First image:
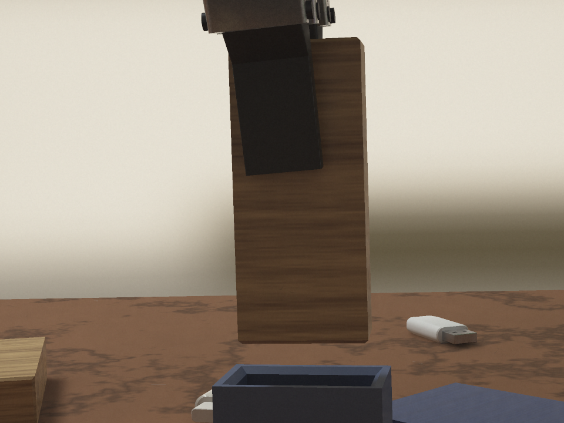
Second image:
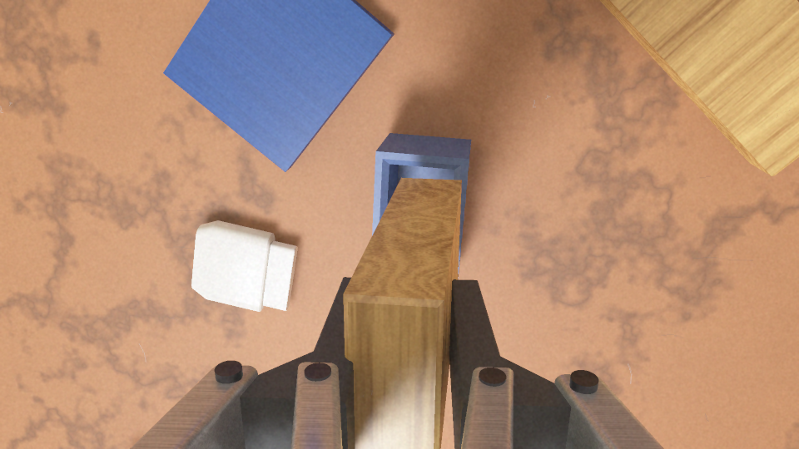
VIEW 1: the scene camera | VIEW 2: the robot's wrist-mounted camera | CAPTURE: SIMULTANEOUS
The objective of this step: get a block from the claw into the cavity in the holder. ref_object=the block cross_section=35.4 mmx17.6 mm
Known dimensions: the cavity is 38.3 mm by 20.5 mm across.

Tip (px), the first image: (306, 338)
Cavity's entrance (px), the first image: (304, 375)
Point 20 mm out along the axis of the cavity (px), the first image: (302, 305)
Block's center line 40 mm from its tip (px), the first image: (302, 194)
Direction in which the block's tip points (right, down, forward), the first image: [0.03, 1.00, 0.06]
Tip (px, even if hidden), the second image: (430, 235)
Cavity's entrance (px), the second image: (417, 226)
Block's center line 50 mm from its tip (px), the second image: (411, 309)
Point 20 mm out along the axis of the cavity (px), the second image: (410, 248)
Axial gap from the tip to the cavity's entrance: 11.7 mm
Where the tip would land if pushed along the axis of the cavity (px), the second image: (433, 222)
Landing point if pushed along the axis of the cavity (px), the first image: (307, 379)
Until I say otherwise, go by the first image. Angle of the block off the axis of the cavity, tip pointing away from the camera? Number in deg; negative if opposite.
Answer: 0
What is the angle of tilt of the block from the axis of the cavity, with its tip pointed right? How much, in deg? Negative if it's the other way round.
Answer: 0
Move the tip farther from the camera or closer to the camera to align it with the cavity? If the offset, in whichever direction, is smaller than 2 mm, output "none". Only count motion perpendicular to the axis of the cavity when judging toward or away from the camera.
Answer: Farther
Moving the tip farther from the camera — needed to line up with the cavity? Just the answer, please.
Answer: Yes
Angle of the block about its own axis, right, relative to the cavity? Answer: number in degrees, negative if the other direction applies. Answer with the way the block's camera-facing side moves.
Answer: +3
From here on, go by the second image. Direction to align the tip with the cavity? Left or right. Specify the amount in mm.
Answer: Left, 4.6 mm
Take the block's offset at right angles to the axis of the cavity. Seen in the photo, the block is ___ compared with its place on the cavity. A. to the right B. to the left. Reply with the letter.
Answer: A
